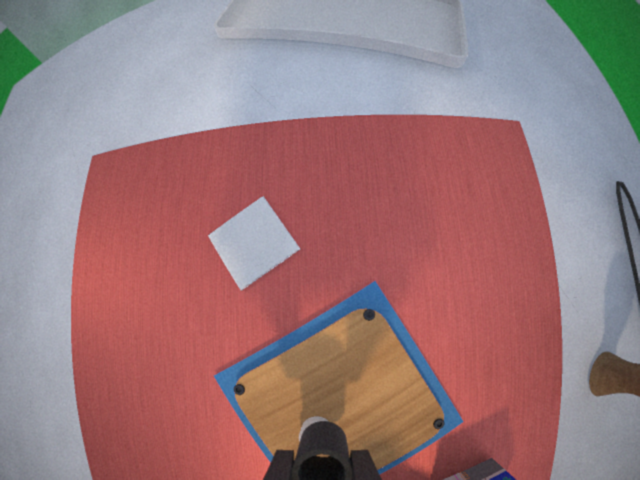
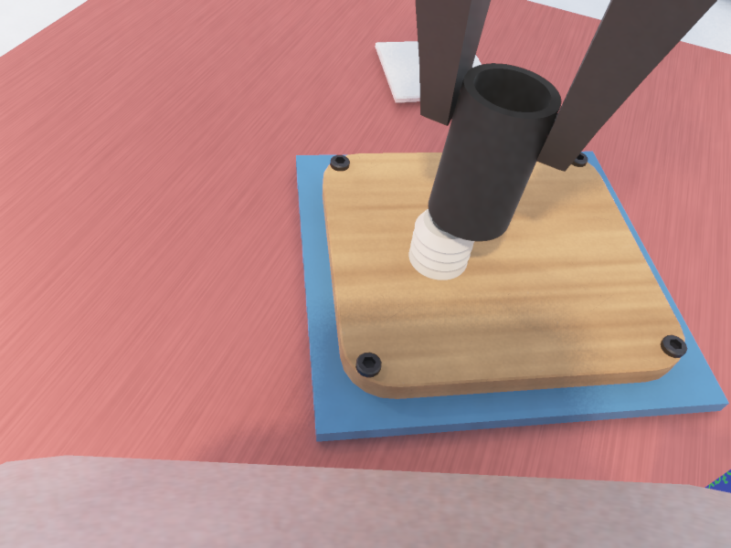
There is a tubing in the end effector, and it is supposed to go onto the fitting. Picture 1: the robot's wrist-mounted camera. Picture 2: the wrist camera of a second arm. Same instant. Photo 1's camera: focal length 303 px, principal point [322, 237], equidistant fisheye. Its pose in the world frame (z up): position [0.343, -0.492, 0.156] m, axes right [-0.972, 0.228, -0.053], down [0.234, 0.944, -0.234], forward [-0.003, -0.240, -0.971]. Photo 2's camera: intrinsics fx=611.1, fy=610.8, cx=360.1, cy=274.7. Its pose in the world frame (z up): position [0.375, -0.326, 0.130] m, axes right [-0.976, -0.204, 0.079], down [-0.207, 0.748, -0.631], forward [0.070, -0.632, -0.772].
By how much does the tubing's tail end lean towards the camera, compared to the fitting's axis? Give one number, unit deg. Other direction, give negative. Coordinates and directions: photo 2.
-3.4
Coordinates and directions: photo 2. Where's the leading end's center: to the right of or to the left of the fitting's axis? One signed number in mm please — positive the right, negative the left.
+4
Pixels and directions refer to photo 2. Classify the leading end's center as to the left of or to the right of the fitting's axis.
Right
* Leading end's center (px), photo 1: [323, 441]
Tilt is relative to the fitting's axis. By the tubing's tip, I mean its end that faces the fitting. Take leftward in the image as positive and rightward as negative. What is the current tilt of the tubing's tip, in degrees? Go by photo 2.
2.3°
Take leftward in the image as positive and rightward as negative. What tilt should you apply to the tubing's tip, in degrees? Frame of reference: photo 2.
-2.3°
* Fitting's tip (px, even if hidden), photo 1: [315, 441]
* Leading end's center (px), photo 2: [468, 212]
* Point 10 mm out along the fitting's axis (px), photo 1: [313, 450]
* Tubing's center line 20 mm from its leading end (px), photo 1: [322, 458]
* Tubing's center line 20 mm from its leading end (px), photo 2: [492, 145]
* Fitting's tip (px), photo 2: [447, 221]
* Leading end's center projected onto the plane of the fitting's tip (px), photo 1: [324, 438]
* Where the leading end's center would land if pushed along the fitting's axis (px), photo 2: [465, 222]
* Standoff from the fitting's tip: 3 mm
